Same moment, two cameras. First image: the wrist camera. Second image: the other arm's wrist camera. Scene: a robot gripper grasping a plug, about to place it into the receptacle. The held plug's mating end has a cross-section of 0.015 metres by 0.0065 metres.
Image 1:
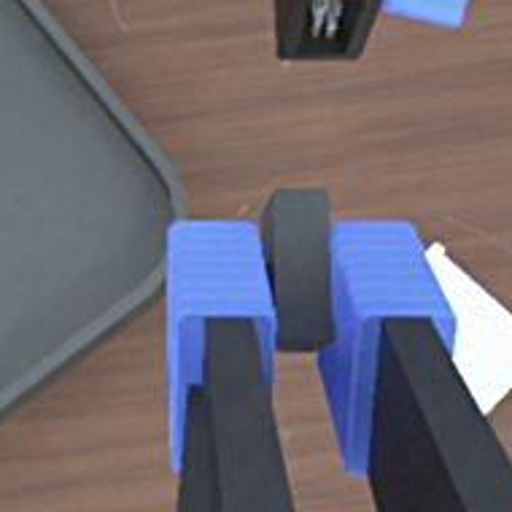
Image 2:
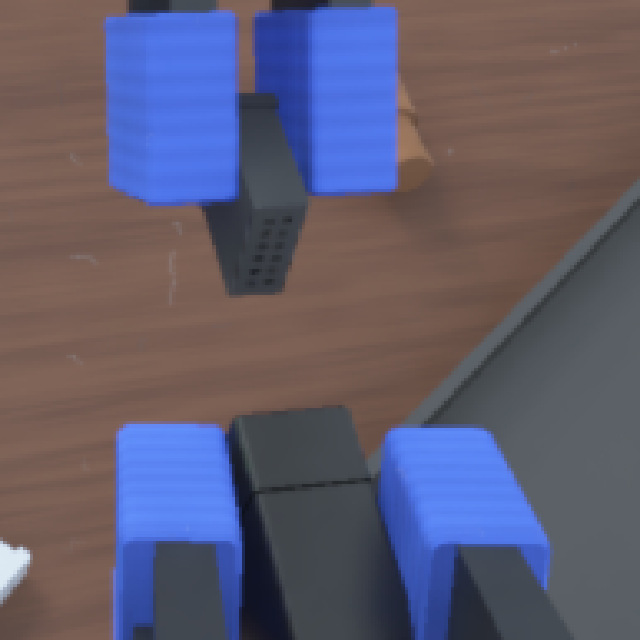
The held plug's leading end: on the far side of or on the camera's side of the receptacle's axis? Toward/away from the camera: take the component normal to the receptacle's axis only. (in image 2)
Far side
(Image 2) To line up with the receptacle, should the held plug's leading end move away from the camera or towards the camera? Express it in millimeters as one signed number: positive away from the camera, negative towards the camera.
-1.8
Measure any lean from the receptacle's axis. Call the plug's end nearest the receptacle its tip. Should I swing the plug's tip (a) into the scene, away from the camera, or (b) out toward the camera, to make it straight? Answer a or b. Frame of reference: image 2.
a
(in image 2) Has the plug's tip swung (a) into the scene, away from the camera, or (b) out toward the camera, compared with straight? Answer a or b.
b
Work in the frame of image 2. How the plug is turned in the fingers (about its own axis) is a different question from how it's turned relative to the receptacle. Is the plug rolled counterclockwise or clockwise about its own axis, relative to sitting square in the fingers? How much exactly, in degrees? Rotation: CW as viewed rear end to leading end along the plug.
Counterclockwise, 0.1°
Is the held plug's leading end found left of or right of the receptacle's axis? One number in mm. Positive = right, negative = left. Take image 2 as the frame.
6.1
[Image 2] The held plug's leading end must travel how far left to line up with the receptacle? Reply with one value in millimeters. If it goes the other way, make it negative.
6.1
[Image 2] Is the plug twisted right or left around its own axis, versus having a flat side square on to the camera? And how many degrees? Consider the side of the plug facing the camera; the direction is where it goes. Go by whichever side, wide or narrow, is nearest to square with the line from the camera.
Right, 23.6°
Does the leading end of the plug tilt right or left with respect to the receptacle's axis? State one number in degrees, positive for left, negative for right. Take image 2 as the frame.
-1.1
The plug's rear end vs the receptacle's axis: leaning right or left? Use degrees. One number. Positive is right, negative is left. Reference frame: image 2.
-1.1
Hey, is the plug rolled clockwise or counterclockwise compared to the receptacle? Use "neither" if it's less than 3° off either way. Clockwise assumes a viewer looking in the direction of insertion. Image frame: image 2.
neither
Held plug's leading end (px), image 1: (293, 201)
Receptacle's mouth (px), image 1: (329, 27)
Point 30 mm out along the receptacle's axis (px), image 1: (346, 243)
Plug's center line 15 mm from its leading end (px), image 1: (294, 324)
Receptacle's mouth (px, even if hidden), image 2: (267, 457)
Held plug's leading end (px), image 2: (268, 252)
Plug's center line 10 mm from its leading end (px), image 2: (247, 190)
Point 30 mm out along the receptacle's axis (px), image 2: (203, 222)
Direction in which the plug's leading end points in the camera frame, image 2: [0.17, 0.74, -0.65]
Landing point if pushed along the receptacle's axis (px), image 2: (327, 449)
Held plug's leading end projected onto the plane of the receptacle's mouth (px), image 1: (282, 25)
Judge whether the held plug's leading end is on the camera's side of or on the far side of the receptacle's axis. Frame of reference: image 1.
Camera's side
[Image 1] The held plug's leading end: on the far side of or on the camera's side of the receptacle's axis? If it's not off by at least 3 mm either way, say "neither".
neither
